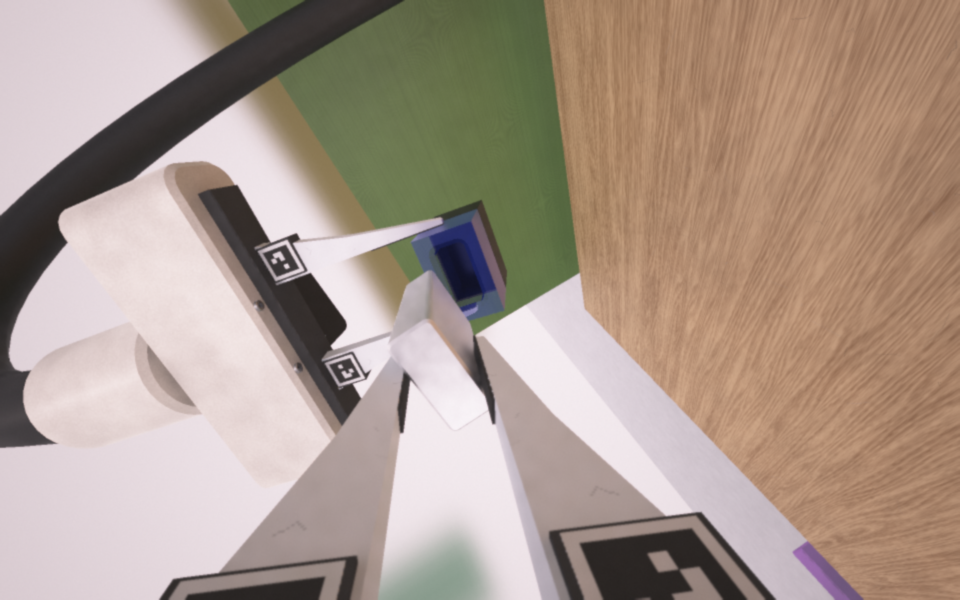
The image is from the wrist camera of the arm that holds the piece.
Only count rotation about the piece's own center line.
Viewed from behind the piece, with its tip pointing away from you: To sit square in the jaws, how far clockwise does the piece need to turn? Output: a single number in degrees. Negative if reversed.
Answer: +31
